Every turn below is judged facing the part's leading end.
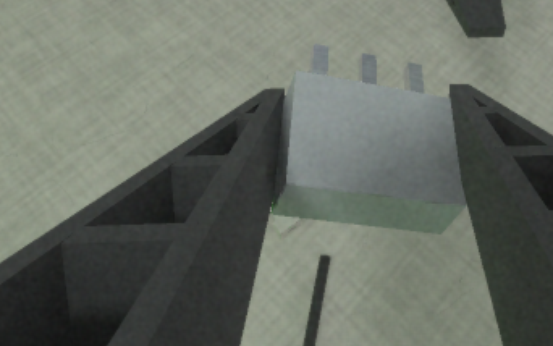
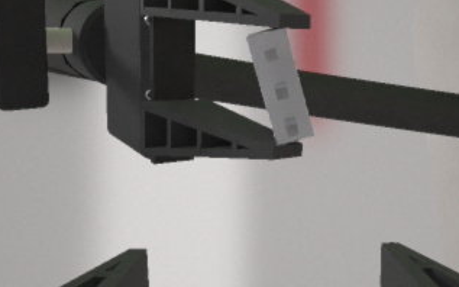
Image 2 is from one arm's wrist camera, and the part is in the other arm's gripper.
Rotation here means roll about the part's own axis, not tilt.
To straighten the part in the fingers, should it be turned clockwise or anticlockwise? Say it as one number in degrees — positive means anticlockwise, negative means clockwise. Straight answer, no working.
-19

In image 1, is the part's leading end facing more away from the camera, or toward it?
Away

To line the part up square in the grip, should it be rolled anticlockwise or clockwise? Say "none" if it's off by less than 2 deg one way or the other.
Clockwise
